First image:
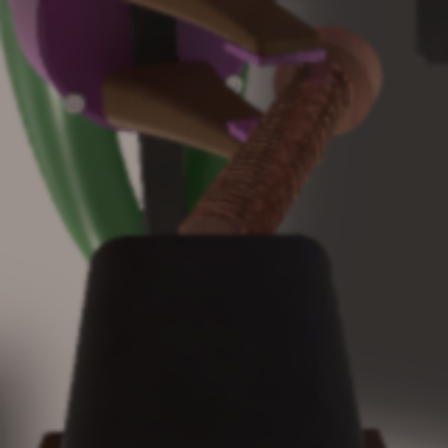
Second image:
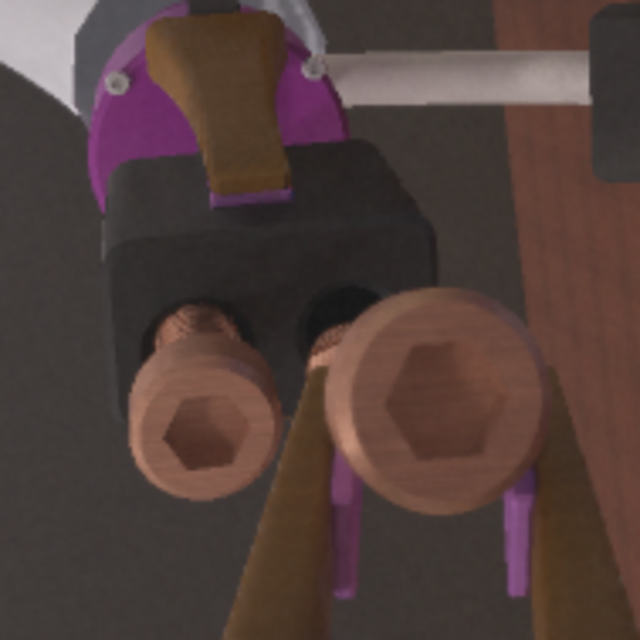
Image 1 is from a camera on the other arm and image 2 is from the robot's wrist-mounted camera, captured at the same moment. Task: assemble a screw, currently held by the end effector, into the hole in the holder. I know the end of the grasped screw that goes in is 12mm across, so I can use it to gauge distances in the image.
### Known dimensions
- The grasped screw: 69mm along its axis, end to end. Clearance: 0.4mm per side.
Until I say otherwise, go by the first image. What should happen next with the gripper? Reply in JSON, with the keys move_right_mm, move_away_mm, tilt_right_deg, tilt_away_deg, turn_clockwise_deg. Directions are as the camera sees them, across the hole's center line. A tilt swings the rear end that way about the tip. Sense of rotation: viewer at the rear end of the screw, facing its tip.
{"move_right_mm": -3.1, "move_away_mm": -2.9, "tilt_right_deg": -20, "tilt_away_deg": 0, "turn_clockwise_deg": 0}
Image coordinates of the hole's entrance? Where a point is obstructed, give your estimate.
(191, 322)
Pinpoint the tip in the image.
(214, 252)
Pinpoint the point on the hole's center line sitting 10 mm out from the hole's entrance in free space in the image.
(191, 278)
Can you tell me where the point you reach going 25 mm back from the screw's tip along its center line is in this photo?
(266, 173)
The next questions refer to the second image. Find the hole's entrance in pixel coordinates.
(351, 332)
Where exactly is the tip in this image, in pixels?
(351, 369)
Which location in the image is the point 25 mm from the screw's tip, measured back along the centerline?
(377, 377)
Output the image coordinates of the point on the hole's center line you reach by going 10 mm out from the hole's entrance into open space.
(361, 358)
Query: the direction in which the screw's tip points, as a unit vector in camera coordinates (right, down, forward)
[-0.20, 0.19, 0.96]
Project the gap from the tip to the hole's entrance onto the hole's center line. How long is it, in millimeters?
20.8 mm
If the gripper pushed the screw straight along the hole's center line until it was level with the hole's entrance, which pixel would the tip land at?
(330, 314)
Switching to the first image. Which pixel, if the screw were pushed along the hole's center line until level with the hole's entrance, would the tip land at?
(216, 341)
